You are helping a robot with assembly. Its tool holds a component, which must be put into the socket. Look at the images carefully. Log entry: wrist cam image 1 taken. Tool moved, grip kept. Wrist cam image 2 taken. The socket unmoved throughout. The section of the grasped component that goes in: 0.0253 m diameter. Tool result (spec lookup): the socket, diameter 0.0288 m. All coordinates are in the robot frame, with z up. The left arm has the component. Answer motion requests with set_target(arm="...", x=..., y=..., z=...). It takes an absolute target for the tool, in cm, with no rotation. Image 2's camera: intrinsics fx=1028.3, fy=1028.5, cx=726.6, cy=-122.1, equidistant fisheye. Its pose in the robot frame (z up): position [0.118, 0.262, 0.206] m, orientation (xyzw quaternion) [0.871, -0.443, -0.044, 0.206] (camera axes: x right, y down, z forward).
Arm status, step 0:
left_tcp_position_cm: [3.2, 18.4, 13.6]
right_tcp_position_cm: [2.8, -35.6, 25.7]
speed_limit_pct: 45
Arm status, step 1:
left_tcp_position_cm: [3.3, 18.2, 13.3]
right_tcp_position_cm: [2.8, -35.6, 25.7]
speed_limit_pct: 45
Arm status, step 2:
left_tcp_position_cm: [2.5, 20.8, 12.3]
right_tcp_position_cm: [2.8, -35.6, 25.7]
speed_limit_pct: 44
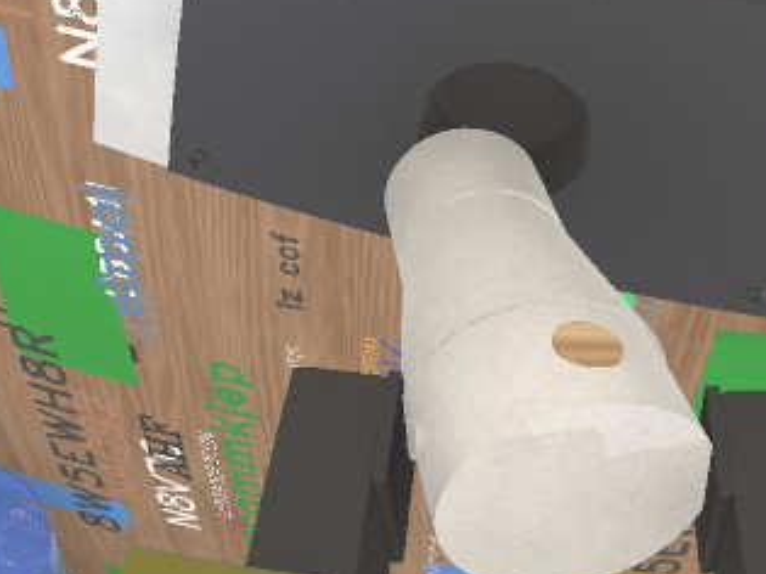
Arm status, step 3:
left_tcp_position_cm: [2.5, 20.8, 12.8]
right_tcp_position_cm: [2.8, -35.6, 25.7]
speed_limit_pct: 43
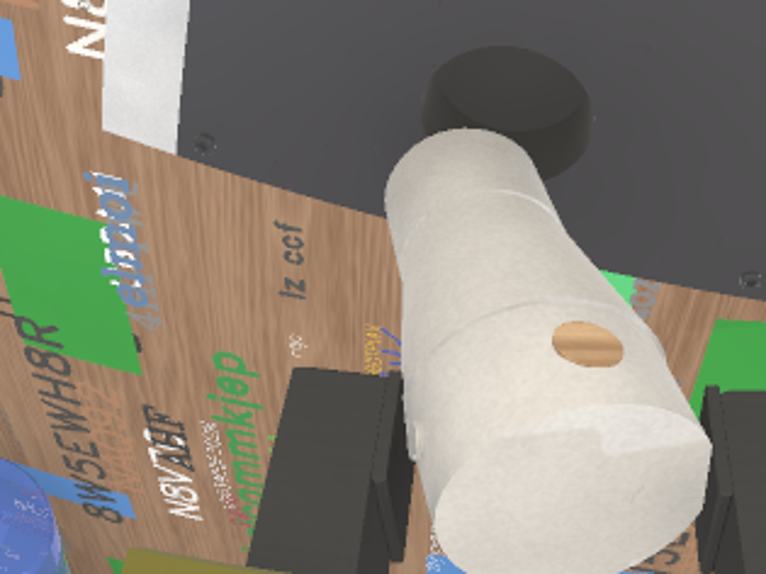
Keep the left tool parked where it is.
set_target(arm="left", x=2.5, y=20.8, z=12.8)
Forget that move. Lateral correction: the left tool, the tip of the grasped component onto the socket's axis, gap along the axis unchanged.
set_target(arm="left", x=3.5, y=20.6, z=12.8)
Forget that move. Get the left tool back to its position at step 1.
set_target(arm="left", x=3.3, y=18.2, z=13.3)
